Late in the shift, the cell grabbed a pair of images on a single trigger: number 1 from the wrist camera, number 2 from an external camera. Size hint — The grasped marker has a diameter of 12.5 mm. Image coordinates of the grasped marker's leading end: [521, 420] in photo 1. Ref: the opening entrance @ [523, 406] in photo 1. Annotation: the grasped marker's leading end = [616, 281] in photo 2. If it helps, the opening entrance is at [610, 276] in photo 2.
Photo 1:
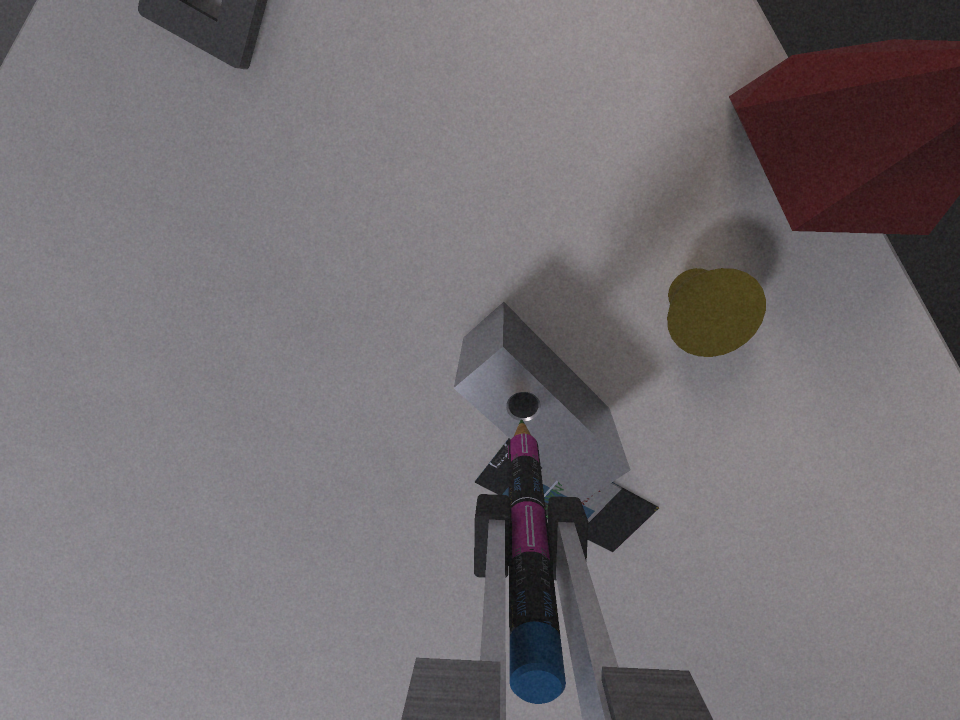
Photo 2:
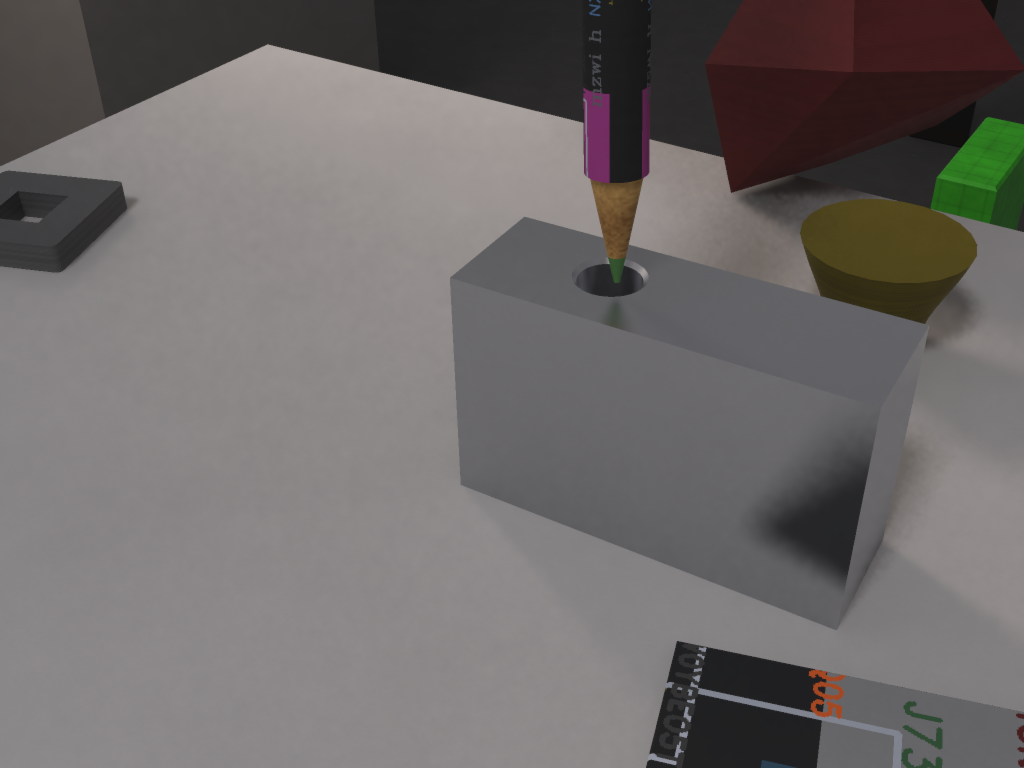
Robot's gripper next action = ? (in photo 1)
Tilt the grasped marker's tail end 6.2 degrees away from the camera, pivoting on its leading end. Shift the grasped marker 1 mm right and 6 mm toward the camera. Then slide it straight in.
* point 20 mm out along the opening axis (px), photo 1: [524, 432]
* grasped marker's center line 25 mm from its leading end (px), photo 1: [523, 449]
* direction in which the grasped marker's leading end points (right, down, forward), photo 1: [0.05, -0.35, 0.94]
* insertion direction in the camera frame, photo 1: [0.05, -0.45, 0.89]
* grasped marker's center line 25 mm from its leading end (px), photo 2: [616, 162]
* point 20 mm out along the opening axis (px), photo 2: [613, 188]
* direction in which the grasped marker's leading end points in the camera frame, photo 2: [0.05, 0.87, 0.49]
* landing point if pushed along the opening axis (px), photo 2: [616, 292]
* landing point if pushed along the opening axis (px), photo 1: [521, 417]
